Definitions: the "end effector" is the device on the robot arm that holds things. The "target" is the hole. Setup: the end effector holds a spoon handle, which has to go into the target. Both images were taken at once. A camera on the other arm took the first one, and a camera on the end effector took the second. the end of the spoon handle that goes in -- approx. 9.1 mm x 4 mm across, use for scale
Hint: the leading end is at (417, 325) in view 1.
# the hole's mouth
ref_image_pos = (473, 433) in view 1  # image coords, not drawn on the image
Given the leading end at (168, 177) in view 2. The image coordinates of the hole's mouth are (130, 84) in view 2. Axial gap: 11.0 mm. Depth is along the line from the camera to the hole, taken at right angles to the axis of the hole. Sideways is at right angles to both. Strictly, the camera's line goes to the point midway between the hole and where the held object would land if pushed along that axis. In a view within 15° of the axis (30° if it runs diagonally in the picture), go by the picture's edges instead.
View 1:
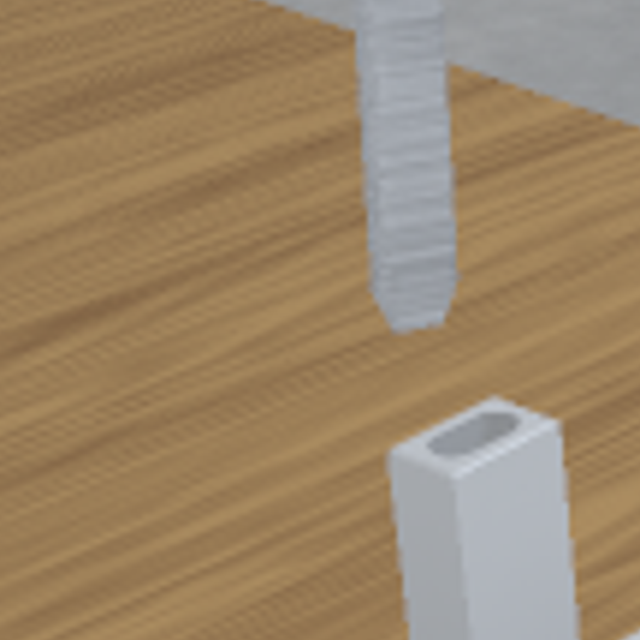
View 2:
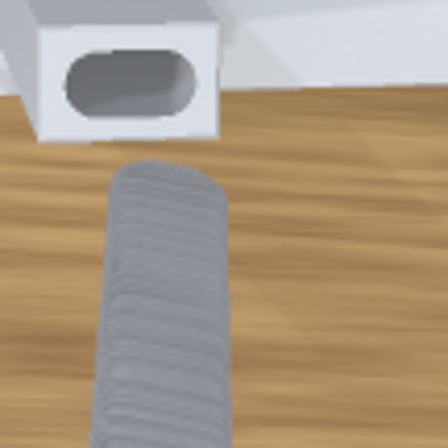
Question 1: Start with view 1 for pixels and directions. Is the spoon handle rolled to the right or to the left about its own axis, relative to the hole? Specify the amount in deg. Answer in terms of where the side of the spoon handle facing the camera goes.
12° left

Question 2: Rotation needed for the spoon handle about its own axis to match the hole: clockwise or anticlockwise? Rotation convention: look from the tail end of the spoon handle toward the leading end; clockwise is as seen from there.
Anticlockwise

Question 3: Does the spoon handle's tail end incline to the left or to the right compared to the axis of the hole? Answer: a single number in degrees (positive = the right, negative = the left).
3

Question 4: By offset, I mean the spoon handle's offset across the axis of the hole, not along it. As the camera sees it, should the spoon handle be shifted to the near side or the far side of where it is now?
the near side

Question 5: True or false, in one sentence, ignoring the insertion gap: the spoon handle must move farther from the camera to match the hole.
False, it must not move farther from the camera.

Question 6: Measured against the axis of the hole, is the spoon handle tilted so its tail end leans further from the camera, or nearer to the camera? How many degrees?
10° further

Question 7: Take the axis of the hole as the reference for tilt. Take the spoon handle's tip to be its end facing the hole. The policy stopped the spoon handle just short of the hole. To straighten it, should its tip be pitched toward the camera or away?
Its tip should be pitched away from the camera.

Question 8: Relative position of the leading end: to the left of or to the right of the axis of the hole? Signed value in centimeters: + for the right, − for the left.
-0.44

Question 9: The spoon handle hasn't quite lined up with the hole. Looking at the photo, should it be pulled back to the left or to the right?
It should be pulled back to the right.

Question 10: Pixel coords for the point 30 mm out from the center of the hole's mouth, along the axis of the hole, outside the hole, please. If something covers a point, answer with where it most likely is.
(443, 147)

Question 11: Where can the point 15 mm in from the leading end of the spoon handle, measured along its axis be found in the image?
(408, 173)

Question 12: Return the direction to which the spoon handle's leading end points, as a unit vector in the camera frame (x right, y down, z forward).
[0.03, 0.95, 0.31]

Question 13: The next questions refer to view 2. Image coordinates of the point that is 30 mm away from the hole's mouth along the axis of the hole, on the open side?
(184, 179)

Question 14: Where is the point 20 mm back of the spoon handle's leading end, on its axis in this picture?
(166, 274)

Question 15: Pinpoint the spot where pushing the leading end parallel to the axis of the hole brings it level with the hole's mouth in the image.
(150, 142)

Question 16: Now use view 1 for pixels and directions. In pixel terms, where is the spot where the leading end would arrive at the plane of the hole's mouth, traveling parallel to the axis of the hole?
(428, 426)
